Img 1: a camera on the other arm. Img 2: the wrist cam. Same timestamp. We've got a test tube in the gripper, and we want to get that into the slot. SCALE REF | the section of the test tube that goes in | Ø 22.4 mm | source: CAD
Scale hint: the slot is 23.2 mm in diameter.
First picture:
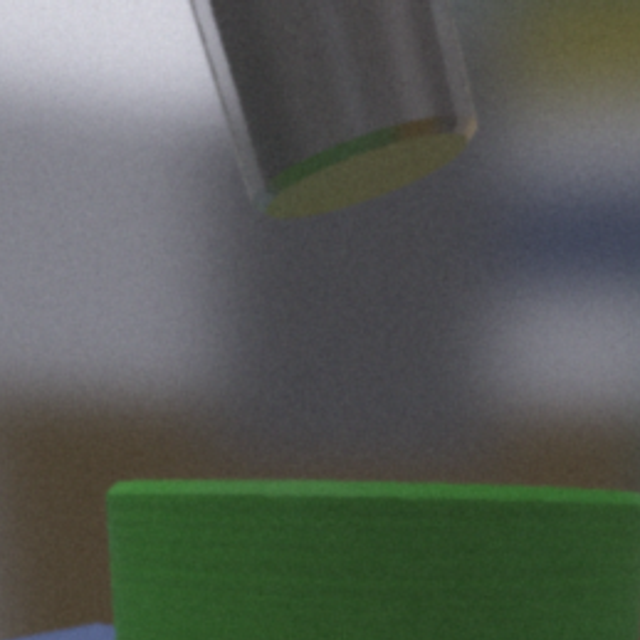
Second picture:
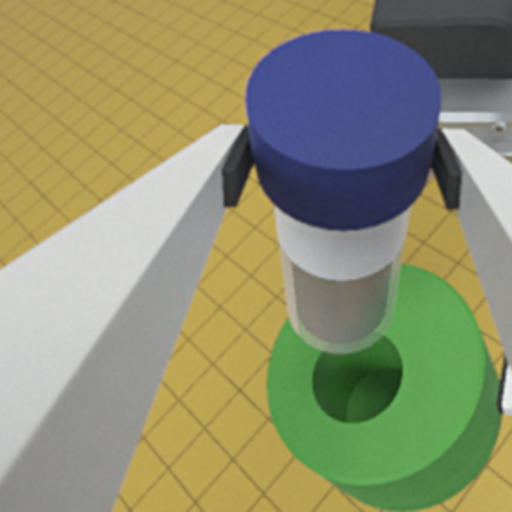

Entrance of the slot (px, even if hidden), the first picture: (403, 491)
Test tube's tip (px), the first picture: (366, 178)
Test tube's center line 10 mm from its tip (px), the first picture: (333, 56)
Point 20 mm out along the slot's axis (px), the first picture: (407, 290)
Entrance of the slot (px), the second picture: (356, 374)
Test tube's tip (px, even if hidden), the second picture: (341, 305)
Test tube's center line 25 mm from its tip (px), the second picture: (342, 240)
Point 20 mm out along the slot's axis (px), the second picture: (329, 342)
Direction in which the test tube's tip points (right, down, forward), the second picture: [-0.05, 0.61, 0.79]
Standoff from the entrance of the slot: 28 mm
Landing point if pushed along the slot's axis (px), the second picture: (378, 355)
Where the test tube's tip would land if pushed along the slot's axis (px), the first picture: (363, 489)
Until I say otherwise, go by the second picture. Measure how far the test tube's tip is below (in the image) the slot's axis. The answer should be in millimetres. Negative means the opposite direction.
-4
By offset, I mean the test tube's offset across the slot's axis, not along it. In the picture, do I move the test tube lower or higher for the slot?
Move it lower in the picture.
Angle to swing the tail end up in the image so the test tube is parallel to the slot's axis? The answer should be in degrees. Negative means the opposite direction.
-2
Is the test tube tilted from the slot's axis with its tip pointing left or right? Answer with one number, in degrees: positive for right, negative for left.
-19
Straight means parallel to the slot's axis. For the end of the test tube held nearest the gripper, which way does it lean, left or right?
right
